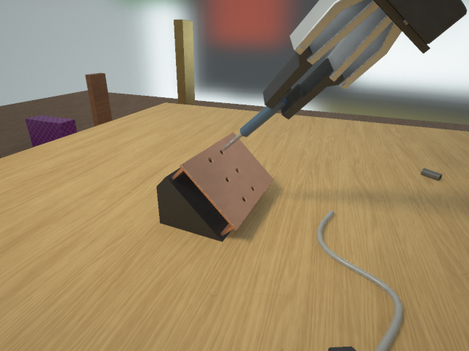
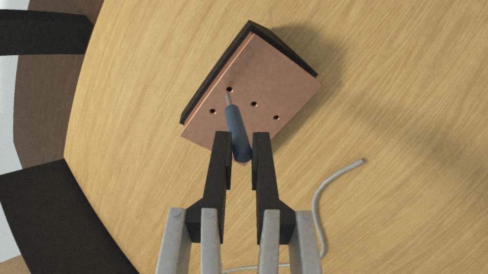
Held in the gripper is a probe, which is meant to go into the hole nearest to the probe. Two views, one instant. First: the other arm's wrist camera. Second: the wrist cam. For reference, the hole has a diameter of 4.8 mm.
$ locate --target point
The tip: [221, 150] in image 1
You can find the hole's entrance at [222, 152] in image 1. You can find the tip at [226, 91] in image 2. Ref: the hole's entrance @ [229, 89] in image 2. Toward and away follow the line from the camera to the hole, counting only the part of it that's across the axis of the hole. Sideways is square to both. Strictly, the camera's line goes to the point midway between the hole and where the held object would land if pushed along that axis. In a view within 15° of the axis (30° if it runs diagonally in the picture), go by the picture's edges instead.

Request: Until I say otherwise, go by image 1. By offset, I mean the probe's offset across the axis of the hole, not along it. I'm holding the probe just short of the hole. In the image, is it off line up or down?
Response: up
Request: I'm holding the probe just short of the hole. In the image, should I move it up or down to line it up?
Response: down
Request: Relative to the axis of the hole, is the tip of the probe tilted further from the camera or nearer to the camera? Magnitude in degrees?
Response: 5.2° nearer
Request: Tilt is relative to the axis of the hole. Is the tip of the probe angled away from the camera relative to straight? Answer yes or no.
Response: no
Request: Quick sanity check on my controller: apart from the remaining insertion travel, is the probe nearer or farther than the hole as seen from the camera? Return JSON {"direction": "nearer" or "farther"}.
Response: {"direction": "nearer"}
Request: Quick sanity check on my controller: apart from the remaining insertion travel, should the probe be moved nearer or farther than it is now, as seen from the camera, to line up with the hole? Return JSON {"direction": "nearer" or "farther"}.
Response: {"direction": "farther"}
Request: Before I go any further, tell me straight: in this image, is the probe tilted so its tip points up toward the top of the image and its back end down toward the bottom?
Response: Yes
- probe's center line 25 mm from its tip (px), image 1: [237, 137]
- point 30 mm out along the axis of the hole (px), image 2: [230, 108]
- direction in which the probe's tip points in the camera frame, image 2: [-0.17, -0.58, 0.80]
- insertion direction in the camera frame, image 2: [-0.08, -0.62, 0.78]
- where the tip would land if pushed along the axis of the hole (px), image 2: [226, 90]
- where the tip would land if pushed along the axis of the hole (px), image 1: [220, 151]
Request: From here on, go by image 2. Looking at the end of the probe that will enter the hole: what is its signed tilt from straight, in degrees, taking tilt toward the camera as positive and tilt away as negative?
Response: -2.9°
